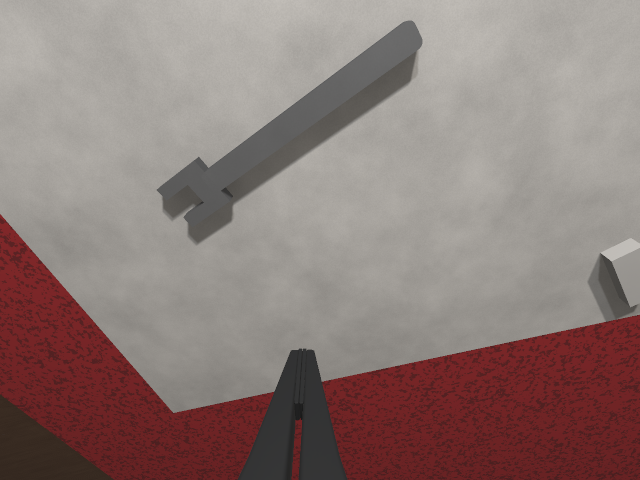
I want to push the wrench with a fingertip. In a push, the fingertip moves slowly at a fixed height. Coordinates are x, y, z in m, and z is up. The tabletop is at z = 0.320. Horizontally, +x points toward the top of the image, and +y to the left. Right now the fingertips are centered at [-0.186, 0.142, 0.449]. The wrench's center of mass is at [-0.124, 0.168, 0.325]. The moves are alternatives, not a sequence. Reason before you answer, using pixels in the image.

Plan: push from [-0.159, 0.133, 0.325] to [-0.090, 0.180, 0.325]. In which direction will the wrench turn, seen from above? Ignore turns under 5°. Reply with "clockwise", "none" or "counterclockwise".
Center of mass: [271, 137]
Path: [324, 188] to [246, 80]
Looking along the push, its line passes 0.009 m right of the center of mass.
Pushing on the right turns it counterclockwise.
Answer: counterclockwise

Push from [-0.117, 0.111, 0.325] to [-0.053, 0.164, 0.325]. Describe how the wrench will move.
Center of mass: [271, 137]
Path: [358, 126] to [268, 4]
Looking along the push, its line passes 0.048 m right of the center of mass.
Pushing on the right turns it counterclockwise.
Answer: It slides, and turns counterclockwise by about 40° (seen from above).

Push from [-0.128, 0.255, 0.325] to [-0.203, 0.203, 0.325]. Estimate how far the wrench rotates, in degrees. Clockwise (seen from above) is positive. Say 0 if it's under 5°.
Center of mass: [271, 137]
Path: [138, 143] to [231, 242]
Looking along the push, its line passes 0.074 m right of the center of mass.
Pushing on the right turns it counterclockwise.
Answer: -31

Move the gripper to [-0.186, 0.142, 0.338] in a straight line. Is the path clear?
Path of the gripper's tip: [303, 356] to [311, 231]
Height above the table: 0.129 m to 0.018 m
Nothing is in the way.
Answer: Yes.

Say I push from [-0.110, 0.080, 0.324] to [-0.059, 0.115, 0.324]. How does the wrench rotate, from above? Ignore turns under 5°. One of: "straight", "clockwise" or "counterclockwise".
Center of mass: [271, 137]
Path: [408, 114] to [357, 18]
Looking along the push, its line passes 0.080 m right of the center of mass.
Pushing on the right turns it counterclockwise.
Answer: counterclockwise
